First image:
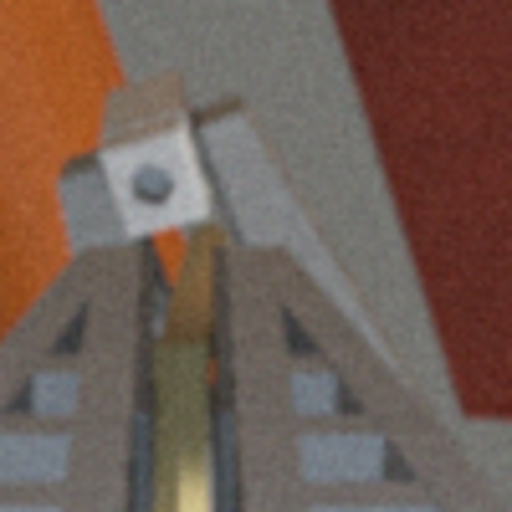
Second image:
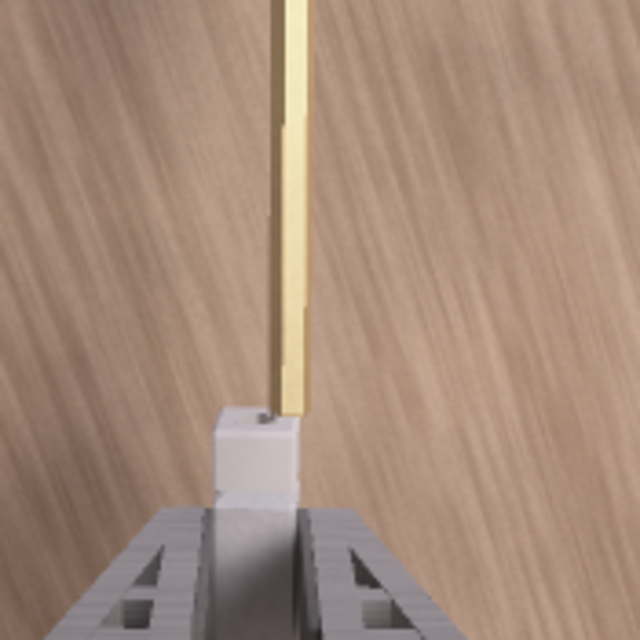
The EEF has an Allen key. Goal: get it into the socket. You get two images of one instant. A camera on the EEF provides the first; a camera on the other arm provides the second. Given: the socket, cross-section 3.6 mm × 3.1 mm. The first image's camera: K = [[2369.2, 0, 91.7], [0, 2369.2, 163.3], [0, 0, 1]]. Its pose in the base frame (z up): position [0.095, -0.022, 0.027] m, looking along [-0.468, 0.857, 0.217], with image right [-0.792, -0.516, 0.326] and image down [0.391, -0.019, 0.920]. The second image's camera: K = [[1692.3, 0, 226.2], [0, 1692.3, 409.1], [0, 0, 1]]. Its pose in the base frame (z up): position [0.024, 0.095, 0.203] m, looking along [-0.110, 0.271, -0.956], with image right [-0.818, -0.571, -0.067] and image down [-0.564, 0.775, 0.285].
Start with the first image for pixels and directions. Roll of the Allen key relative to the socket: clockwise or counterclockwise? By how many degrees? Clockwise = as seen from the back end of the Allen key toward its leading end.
Unclear from this view: somewhere between 41 degrees clockwise and 12 degrees clockwise. A closer look or another angle would help.
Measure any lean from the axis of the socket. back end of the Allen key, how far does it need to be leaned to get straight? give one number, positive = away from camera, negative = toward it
+8°
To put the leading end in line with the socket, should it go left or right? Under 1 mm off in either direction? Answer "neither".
Left
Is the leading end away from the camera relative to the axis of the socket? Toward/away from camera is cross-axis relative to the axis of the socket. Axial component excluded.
Yes
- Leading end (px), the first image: [209, 242]
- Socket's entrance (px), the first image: [152, 185]
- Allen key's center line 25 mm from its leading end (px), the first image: [197, 296]
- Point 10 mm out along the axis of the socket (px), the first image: [151, 219]
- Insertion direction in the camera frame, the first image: [0.04, -0.24, 0.97]
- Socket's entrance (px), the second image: [256, 418]
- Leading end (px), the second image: [289, 414]
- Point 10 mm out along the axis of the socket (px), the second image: [256, 299]
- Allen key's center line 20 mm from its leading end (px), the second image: [291, 157]
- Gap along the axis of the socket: 2 mm
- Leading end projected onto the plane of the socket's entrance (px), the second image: [289, 438]
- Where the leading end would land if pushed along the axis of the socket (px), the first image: [209, 235]
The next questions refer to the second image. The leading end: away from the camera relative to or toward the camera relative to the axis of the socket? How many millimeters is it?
5 mm toward
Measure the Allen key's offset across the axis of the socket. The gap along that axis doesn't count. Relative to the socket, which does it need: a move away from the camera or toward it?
away
